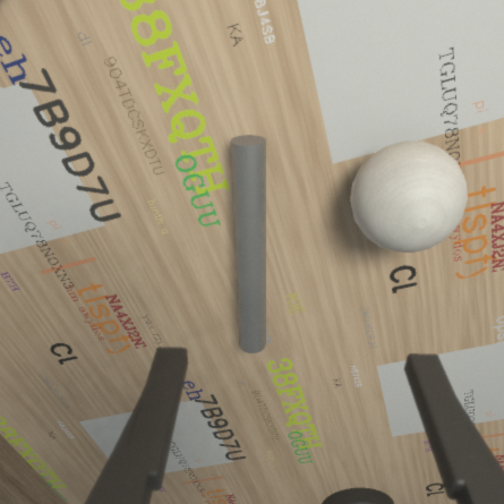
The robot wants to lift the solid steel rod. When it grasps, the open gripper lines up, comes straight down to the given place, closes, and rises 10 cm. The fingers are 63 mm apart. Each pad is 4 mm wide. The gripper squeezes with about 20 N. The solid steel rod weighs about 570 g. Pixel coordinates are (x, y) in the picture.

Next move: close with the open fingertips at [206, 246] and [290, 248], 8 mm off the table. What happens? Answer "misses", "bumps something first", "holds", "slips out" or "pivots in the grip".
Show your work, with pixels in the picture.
Way in: clear.
The fingers overlap it by 15 mm from their tips.
Width at the pads: 23 mm
Once gripped, the pads press on it head-on.
Weight: about 570 g
Center of mass: [250, 256], 6 mm horizontally from the middle of where it's gripped
The pads can hold that.
Answer: holds
